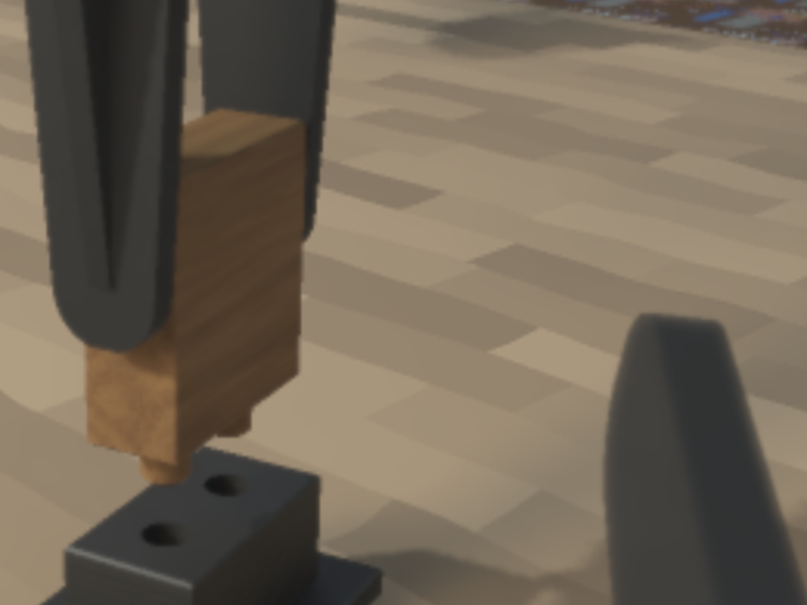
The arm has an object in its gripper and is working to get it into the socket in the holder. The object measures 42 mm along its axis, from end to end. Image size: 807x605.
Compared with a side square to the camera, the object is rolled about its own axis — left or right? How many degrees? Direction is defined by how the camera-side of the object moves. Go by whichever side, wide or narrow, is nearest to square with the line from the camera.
left, 30°
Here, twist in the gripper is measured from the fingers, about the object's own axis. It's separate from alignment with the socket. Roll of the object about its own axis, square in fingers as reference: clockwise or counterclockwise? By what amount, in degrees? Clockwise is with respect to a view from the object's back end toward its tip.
0°
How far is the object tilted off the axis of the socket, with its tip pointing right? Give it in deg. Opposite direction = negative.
0
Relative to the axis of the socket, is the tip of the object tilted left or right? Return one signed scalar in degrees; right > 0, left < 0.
0
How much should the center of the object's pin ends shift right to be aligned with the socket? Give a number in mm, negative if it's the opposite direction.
0.0
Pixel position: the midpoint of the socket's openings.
(197, 508)
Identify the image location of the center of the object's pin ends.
(197, 452)
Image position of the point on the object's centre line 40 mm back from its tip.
(198, 161)
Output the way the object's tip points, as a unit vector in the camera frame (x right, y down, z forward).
[0.00, 0.92, 0.40]
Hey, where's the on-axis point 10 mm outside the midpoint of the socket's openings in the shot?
(197, 442)
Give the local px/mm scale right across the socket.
7.4
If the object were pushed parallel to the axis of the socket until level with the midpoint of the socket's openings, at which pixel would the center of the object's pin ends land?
(197, 508)
